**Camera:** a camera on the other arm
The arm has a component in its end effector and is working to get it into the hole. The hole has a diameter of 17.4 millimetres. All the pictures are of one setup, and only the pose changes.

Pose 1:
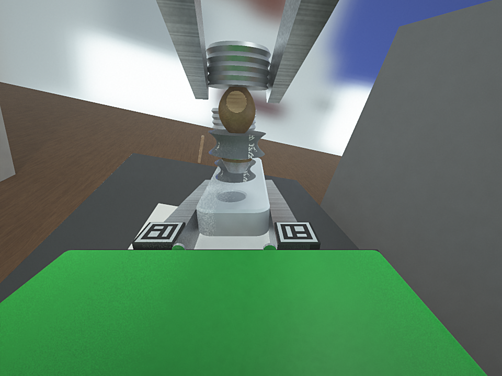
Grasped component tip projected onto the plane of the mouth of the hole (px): (237, 195)
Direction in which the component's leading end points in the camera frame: [-0.04, 0.93, 0.35]

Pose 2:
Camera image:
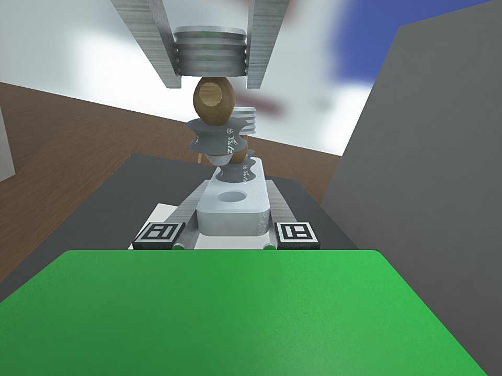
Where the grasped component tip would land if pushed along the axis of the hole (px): (221, 195)
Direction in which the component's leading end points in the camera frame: [-0.01, 0.85, 0.52]

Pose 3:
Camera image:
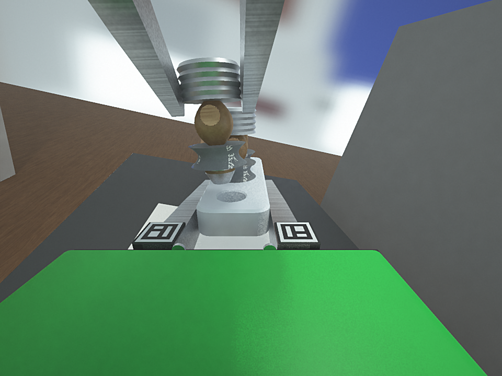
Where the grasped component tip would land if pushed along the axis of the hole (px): (222, 196)
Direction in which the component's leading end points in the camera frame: [0.06, 0.95, 0.32]

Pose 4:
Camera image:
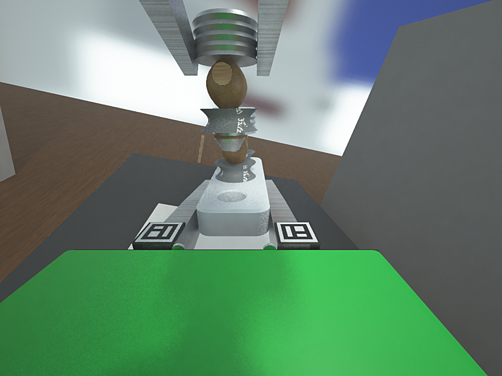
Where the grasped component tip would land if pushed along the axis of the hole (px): (231, 193)
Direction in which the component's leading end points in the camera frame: [0.00, 0.94, 0.35]
